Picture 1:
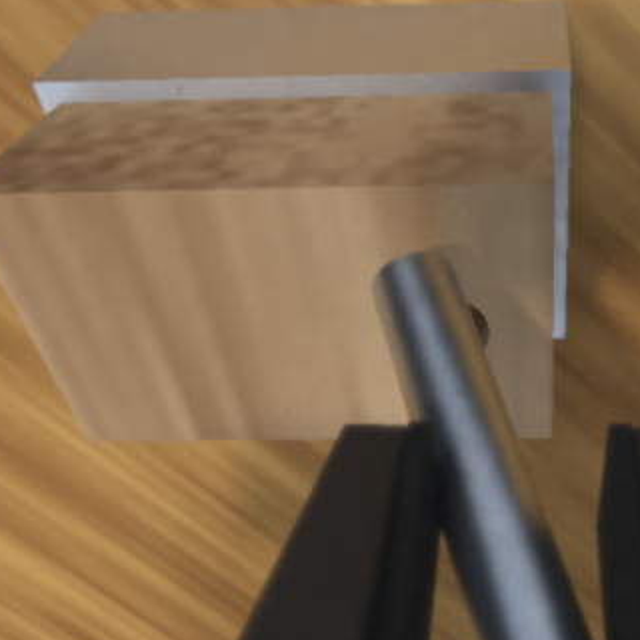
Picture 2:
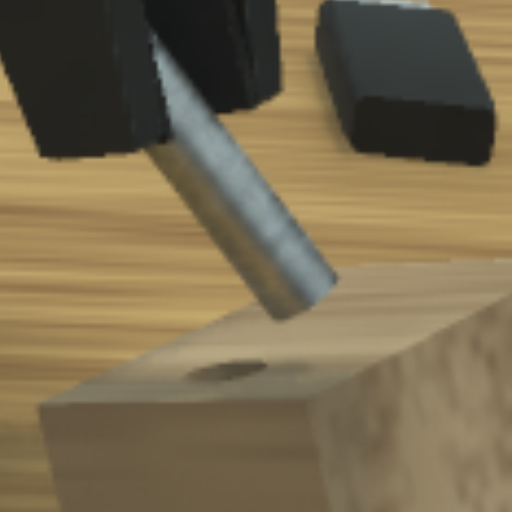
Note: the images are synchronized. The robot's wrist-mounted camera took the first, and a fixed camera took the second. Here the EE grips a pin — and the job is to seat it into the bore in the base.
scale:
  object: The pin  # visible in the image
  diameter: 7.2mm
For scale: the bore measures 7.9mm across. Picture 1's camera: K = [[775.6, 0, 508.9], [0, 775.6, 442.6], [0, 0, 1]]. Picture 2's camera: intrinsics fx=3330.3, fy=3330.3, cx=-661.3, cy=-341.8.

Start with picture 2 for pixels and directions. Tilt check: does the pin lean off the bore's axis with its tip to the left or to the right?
right

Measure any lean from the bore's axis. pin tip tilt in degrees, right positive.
23.9

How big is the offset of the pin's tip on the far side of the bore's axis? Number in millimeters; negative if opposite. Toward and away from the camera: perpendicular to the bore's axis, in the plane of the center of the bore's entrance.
-4.0

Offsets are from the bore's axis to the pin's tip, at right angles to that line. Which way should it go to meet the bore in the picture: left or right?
Left

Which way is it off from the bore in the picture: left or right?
Right

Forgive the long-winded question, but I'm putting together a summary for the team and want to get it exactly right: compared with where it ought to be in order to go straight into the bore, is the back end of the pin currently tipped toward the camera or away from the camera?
Toward
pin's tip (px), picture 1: [414, 284]
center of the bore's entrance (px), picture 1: [449, 332]
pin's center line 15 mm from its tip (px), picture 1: [463, 430]
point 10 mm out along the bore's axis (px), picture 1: [440, 398]
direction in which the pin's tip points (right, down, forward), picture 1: [-0.30, -0.82, 0.48]
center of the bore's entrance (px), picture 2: [223, 372]
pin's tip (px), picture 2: [305, 297]
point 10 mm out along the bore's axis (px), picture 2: [199, 266]
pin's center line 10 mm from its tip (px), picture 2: [238, 209]
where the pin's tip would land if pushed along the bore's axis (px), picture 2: [320, 365]
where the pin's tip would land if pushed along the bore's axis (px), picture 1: [421, 246]

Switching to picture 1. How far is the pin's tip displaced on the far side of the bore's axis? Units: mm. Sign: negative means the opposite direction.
-8.8

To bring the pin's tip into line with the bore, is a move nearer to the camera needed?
no
